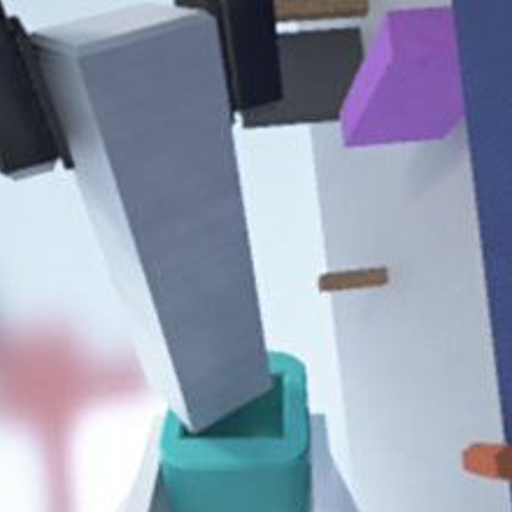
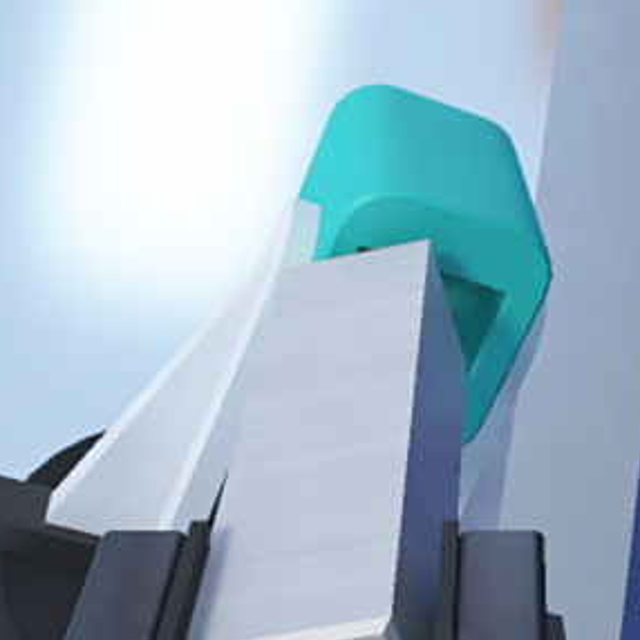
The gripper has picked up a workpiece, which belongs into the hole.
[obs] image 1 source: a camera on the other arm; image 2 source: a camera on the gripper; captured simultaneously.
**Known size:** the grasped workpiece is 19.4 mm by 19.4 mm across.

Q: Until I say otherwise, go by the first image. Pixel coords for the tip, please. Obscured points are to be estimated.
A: [210, 388]

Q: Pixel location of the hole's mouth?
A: [235, 403]

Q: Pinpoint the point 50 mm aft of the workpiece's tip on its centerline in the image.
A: [149, 156]

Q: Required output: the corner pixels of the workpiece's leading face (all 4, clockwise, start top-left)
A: [156, 387], [222, 351], [266, 390], [196, 432]

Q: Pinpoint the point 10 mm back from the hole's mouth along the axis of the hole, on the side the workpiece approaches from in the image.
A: [233, 364]

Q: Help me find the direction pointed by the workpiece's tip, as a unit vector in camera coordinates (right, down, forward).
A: [0.12, 0.73, 0.67]

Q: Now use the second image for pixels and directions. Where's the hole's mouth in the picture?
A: [406, 337]

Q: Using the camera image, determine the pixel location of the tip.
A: [376, 312]

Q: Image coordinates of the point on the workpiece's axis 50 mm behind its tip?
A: [336, 579]

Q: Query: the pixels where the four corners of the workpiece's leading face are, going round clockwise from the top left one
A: [292, 269], [424, 243], [457, 354], [331, 378]

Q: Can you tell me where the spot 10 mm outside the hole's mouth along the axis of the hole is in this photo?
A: [411, 378]

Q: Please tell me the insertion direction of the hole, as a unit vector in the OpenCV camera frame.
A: [-0.13, -0.46, 0.88]

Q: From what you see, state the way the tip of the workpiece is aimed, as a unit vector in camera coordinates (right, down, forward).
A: [0.00, -0.50, 0.87]

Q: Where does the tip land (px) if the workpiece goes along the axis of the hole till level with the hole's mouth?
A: [376, 307]

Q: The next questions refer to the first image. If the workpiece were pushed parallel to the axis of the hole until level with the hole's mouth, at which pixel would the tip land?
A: [210, 394]

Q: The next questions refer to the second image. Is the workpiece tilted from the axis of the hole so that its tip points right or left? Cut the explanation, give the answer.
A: right

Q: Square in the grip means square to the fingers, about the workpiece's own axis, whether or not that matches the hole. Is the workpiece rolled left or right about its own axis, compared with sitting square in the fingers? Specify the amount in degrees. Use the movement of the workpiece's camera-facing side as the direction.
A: left, 13°

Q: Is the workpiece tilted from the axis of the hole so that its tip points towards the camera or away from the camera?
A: towards

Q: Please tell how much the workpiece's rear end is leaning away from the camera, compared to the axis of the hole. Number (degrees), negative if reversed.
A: 2

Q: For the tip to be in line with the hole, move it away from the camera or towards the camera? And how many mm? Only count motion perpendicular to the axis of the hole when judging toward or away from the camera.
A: away, 5 mm

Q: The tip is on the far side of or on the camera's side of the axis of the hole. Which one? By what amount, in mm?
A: camera's side, 5 mm
